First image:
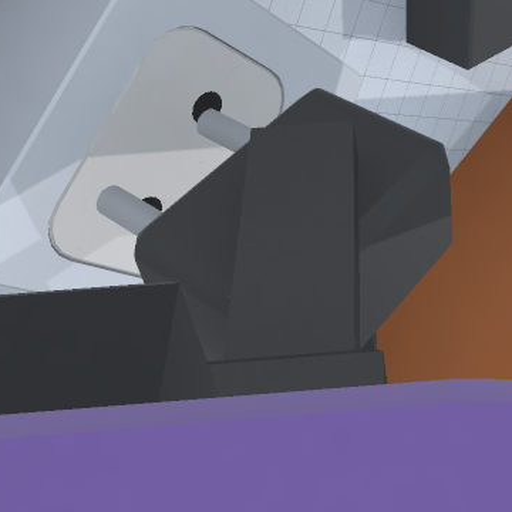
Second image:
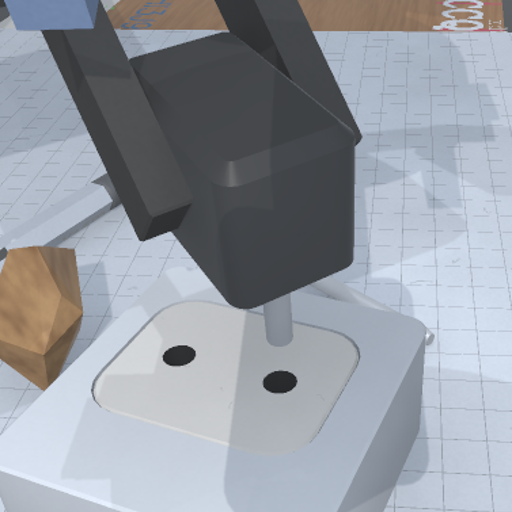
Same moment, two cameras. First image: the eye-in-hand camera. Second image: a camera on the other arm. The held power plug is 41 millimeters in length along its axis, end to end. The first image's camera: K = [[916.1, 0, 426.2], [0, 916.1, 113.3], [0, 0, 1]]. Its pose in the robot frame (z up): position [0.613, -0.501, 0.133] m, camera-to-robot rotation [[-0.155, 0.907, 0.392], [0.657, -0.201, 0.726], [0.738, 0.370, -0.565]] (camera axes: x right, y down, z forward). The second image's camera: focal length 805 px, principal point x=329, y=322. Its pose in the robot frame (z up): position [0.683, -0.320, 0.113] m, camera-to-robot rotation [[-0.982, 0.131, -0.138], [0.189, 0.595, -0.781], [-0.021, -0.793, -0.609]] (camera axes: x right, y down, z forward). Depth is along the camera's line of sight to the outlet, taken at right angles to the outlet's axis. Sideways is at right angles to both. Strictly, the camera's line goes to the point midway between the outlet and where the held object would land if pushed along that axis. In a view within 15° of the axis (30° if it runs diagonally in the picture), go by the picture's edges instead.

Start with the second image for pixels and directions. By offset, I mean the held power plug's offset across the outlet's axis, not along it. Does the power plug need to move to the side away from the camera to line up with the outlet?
No

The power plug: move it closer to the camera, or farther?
Closer

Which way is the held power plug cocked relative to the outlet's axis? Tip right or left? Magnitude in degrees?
Right, 1°

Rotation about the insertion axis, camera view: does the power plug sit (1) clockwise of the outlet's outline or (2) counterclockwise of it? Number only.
1

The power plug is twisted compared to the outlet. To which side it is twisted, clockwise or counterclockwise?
Clockwise

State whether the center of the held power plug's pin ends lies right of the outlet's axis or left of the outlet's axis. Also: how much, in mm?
Right, 5.2 mm

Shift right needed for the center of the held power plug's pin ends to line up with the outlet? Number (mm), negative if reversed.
-5.2

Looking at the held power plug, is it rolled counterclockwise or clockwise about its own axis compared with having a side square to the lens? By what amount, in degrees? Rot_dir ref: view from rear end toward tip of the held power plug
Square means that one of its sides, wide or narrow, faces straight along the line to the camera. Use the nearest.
Counterclockwise, 24°

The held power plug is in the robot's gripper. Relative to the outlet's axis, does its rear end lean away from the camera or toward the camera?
Toward

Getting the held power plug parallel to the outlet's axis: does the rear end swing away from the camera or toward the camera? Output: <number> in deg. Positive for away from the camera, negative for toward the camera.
8
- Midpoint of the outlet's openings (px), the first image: x=177, y=160
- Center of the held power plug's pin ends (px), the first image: x=158, y=158
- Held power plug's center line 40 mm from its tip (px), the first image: x=375, y=278
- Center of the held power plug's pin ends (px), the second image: x=252, y=305
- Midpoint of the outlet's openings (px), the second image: x=228, y=368
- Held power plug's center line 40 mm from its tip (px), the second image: x=228, y=94
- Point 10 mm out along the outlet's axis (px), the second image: x=222, y=321
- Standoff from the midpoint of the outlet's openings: 6.5 mm
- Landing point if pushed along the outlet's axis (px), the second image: x=255, y=335
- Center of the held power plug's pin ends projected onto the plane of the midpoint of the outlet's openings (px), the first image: x=133, y=140
